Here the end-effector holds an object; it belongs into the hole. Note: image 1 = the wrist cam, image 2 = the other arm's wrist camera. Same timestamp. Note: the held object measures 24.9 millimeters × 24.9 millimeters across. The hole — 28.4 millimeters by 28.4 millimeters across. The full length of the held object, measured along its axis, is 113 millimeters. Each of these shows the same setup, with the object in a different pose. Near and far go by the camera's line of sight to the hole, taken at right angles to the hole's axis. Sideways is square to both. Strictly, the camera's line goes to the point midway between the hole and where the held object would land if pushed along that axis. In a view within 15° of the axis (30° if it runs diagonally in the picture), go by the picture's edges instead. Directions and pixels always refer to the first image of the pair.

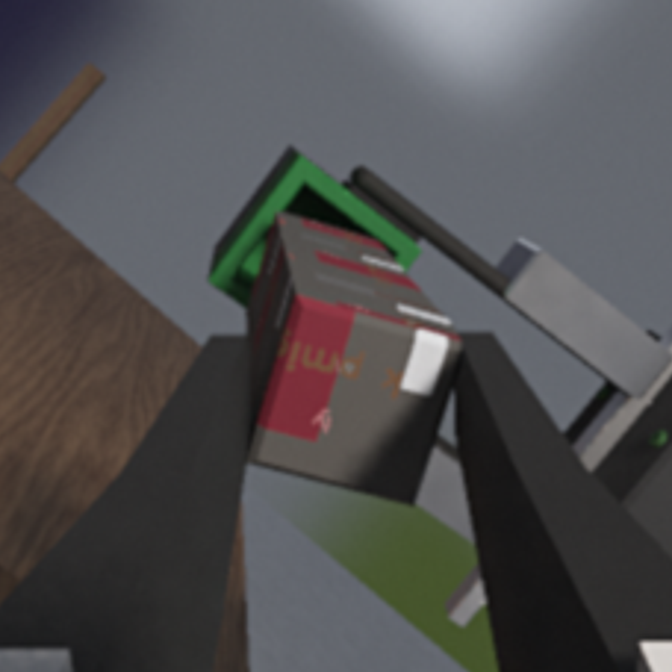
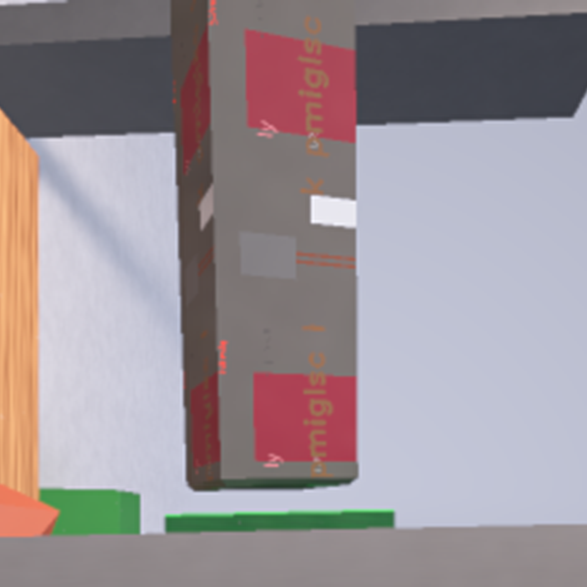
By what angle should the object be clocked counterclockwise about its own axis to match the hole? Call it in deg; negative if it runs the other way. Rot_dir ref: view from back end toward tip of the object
-20
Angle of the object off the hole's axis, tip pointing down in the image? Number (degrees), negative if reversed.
0
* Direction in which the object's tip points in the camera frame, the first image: [-0.10, -0.24, 0.96]

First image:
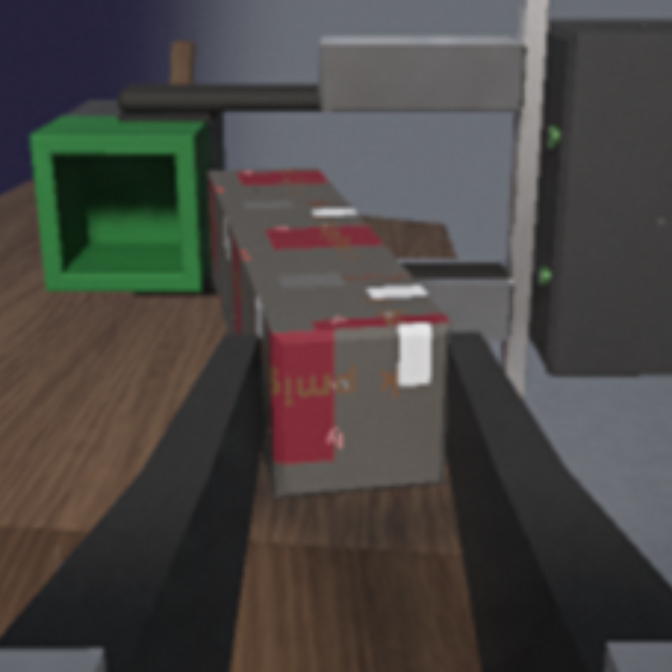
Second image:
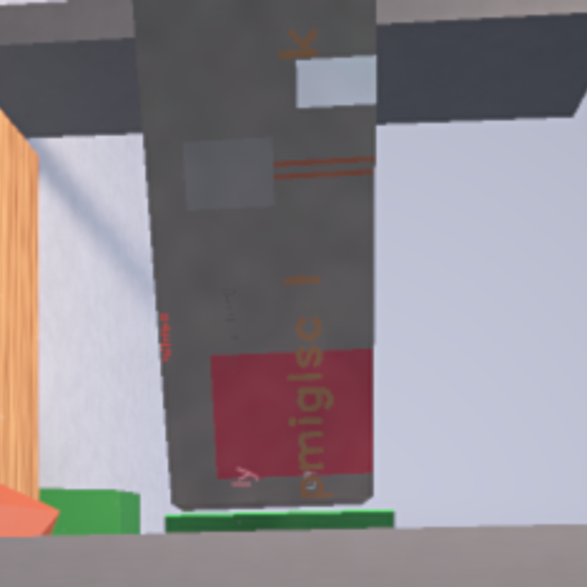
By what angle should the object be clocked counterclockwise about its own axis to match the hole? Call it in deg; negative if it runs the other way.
0
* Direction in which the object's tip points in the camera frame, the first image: [-0.20, -0.36, 0.91]

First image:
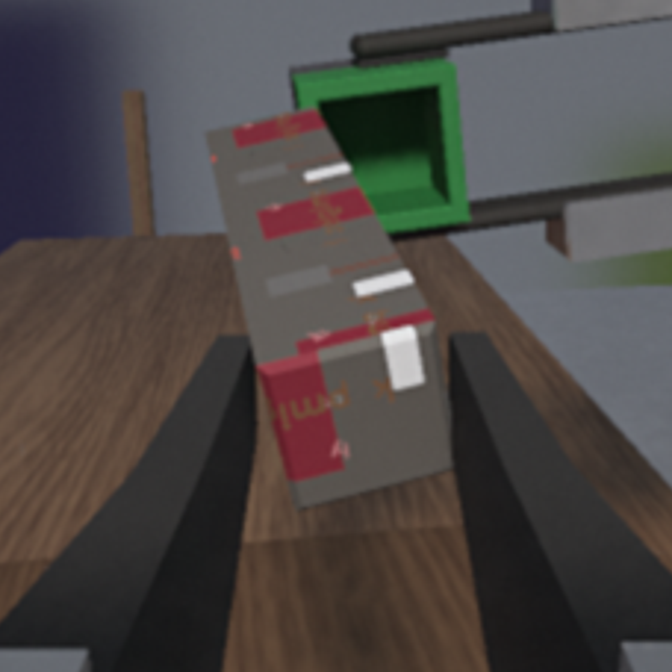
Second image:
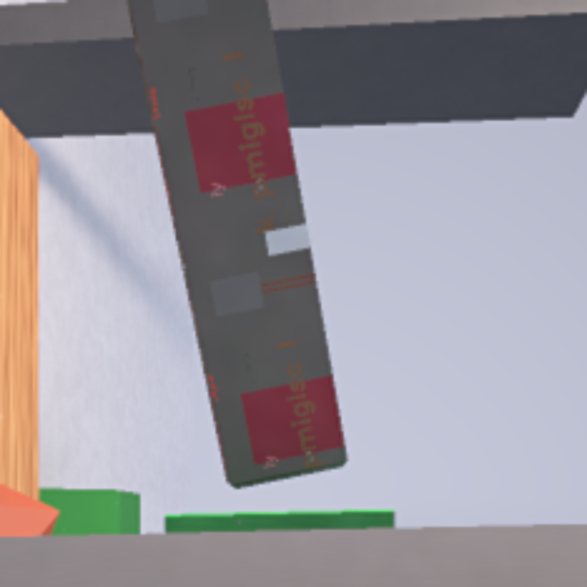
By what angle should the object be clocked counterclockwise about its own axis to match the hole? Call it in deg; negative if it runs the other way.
-5
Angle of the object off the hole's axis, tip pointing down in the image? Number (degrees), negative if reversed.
-9
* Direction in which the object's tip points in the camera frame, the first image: [-0.18, -0.47, 0.86]

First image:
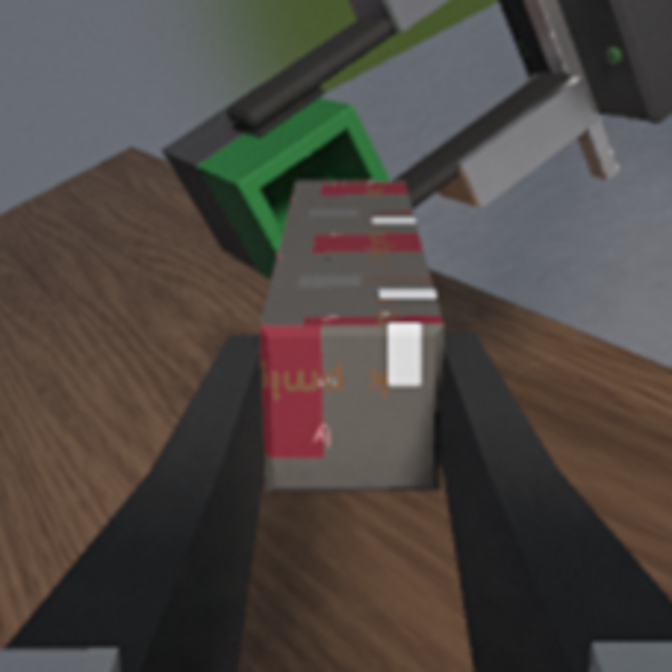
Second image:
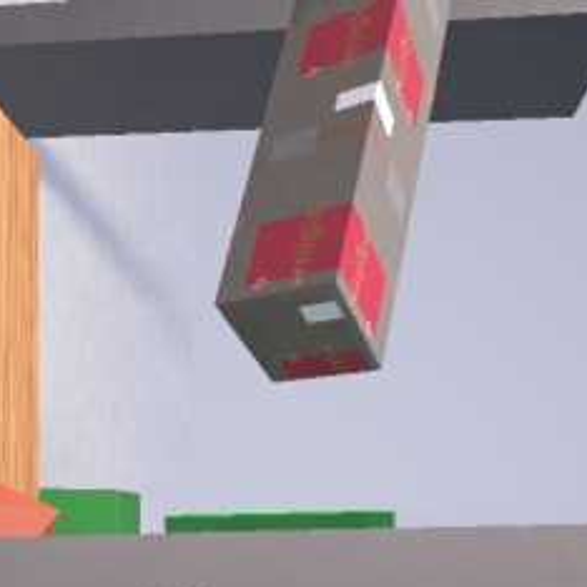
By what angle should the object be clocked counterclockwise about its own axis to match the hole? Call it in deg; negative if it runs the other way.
+28
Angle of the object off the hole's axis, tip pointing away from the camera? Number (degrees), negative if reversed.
+24
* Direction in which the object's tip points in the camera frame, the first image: [-0.01, -0.34, 0.94]

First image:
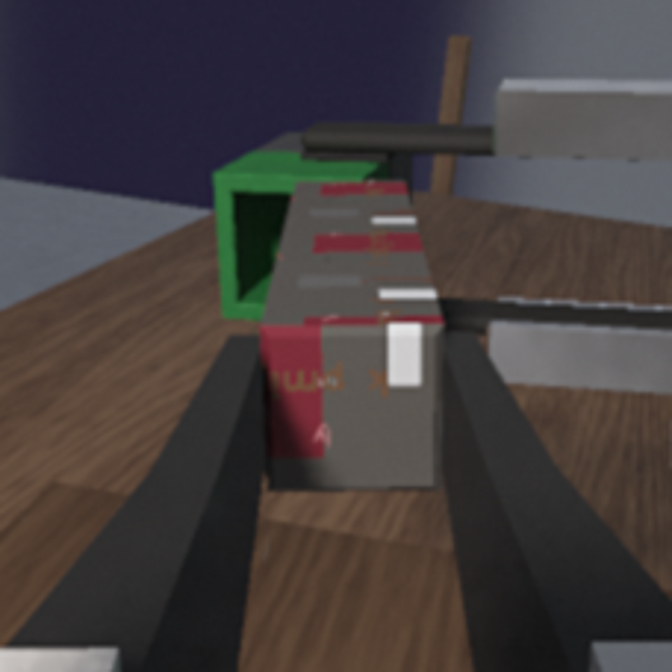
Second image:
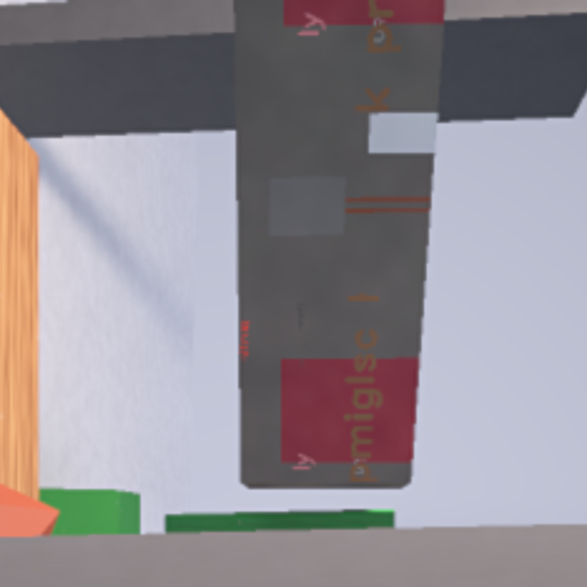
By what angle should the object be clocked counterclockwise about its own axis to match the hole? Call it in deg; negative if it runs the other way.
0
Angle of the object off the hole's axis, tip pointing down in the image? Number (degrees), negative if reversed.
+2
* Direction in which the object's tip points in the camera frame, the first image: [-0.01, -0.34, 0.94]
